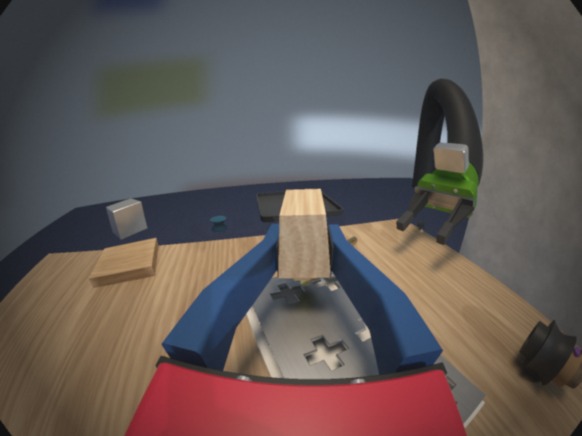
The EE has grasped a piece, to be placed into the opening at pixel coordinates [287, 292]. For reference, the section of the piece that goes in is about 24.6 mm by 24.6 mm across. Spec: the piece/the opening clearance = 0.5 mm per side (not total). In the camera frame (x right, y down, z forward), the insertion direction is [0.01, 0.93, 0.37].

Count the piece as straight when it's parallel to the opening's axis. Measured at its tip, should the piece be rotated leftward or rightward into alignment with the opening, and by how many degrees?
Leftward, 2°
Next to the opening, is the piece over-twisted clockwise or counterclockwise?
clockwise
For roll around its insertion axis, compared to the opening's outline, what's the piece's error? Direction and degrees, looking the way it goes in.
Clockwise 26°
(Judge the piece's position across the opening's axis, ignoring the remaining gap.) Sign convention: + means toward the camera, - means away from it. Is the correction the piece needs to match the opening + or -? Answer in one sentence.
The correction is +.
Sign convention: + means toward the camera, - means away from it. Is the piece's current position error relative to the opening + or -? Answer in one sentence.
The error is -.
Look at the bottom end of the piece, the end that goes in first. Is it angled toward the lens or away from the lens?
away
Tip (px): [305, 278]
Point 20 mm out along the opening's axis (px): [286, 271]
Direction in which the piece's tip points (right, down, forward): [0.06, 0.90, 0.42]
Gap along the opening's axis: 6.5 mm
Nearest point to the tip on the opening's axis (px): [287, 285]
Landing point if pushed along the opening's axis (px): [305, 285]
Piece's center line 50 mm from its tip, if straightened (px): [306, 221]
